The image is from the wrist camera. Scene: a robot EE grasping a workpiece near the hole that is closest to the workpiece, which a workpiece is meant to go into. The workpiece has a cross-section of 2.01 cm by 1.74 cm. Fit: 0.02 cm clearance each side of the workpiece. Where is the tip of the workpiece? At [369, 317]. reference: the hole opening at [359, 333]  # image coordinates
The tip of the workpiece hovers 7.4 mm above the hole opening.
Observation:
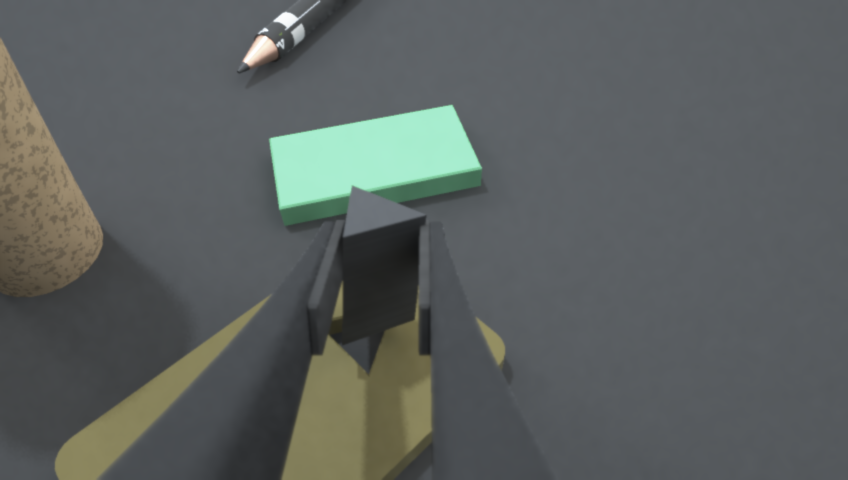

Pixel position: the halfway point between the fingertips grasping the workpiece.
[383, 239]
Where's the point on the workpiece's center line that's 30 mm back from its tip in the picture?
[373, 221]
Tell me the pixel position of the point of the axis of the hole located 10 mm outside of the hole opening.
[355, 312]
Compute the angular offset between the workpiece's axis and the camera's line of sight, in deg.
45°
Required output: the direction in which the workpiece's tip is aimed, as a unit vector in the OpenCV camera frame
[-0.09, 0.79, 0.60]
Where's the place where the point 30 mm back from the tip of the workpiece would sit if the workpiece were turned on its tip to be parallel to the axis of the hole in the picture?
[356, 243]
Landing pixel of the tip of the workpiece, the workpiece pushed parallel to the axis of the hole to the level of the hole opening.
[371, 332]
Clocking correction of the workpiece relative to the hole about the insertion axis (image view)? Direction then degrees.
CCW 44 deg
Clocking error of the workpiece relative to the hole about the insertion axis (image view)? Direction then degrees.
CW 44 deg
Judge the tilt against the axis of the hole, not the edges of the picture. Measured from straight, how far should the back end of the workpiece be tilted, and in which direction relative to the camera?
12°, toward the camera
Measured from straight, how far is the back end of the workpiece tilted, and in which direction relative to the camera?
12°, away from the camera
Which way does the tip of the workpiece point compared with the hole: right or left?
Left
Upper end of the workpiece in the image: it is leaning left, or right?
right
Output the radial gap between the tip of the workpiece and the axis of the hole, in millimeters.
3.1 mm
